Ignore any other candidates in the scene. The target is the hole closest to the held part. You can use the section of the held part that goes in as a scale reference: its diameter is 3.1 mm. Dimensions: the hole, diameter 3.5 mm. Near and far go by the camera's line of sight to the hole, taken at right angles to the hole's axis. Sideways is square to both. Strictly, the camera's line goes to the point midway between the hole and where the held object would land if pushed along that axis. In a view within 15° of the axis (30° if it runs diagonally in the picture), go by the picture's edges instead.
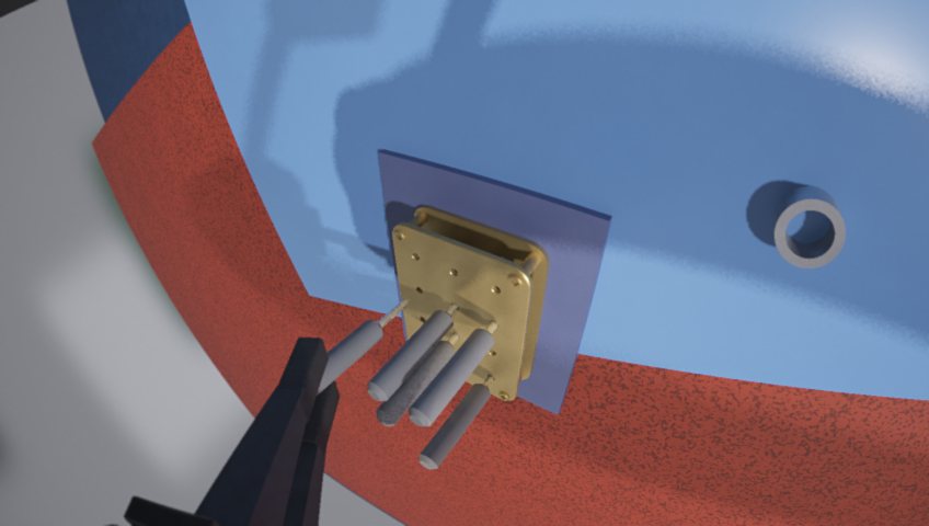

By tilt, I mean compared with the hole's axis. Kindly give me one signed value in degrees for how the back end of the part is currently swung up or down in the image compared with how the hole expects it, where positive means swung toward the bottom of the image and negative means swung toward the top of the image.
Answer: -3.3°

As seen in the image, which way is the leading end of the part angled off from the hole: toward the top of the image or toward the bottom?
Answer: bottom

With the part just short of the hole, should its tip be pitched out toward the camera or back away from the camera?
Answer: Out toward the camera

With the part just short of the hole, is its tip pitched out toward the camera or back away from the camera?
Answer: Back away from the camera
